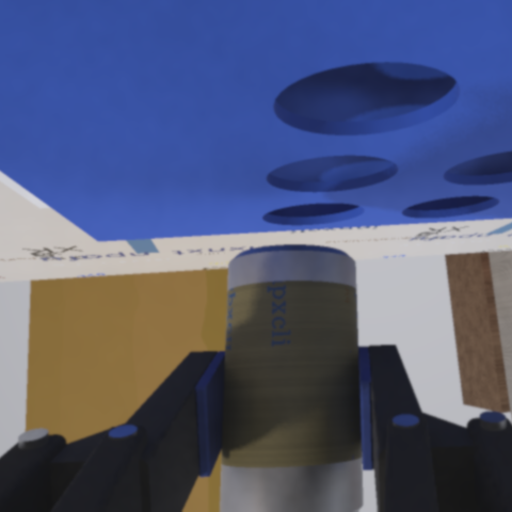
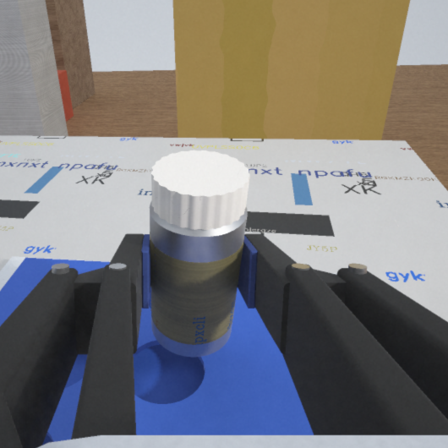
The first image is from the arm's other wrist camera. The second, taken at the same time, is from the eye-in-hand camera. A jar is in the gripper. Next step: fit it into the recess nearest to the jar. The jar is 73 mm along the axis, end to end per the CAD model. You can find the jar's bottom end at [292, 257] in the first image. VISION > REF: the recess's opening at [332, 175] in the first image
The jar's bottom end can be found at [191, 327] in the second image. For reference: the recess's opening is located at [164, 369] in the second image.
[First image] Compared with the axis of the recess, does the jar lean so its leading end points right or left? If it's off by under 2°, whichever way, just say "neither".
right

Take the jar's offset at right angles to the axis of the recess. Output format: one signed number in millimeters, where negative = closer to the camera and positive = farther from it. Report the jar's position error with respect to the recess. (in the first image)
4

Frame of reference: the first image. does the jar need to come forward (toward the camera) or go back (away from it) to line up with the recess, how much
forward, 4 mm

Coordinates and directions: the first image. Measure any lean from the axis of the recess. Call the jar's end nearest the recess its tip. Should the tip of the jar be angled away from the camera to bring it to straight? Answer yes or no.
no

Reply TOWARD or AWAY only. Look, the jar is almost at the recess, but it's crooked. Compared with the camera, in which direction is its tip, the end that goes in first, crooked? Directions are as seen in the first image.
AWAY

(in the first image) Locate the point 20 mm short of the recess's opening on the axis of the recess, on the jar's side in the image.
[338, 249]

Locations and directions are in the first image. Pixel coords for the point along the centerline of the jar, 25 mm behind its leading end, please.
[292, 354]

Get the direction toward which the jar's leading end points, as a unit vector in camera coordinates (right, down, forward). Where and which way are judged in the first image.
[-0.04, -0.95, 0.31]

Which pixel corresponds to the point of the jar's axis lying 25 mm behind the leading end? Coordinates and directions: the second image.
[193, 283]

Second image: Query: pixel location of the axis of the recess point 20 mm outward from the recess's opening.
[161, 335]

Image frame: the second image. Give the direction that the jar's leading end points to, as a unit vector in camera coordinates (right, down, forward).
[0.00, 0.83, 0.56]

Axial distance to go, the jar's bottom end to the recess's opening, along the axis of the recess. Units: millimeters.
20 mm

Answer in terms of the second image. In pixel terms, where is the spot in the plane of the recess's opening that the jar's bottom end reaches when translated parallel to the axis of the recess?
[192, 361]

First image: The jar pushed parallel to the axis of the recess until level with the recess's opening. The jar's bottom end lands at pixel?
[288, 182]

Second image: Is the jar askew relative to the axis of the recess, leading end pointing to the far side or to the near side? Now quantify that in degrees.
5° to the far side

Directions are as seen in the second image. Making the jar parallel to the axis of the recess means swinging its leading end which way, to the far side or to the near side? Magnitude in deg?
5° to the near side
